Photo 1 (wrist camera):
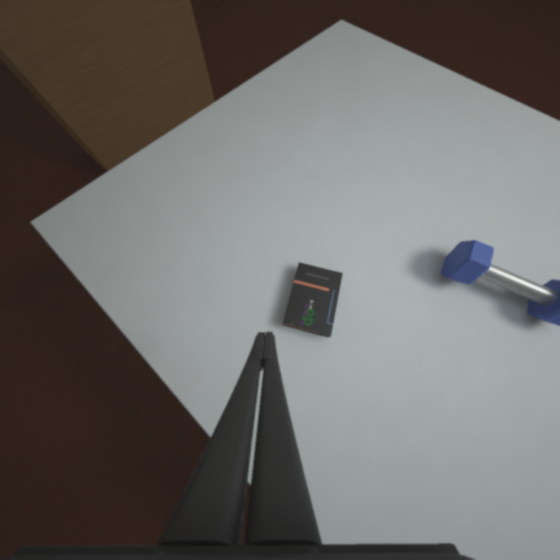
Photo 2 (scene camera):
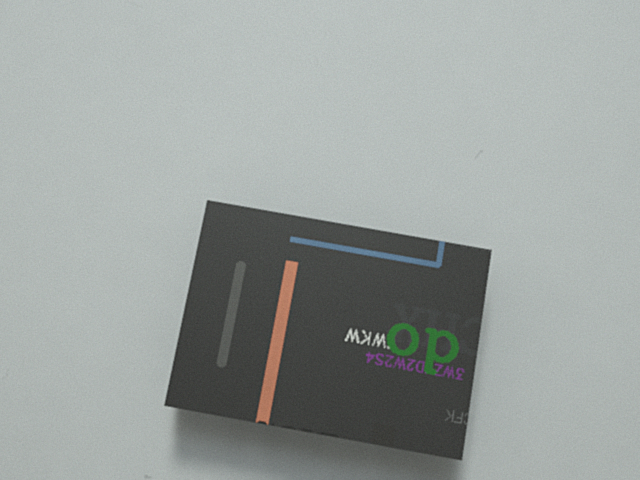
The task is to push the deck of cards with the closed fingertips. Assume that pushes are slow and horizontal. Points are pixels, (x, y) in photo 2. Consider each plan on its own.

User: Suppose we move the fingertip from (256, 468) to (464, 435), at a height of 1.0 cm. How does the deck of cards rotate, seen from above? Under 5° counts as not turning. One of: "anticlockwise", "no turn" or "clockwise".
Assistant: anticlockwise

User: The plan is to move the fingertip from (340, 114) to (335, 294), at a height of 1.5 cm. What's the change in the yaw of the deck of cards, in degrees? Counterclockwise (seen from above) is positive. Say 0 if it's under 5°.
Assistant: 0

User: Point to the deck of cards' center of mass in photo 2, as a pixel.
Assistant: (330, 327)

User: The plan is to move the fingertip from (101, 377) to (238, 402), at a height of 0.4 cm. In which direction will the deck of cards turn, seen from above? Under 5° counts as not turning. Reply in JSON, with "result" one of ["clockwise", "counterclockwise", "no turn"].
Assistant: {"result": "counterclockwise"}

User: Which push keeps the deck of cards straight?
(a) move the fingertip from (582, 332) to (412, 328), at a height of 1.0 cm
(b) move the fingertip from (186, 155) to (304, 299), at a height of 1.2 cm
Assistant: (a)
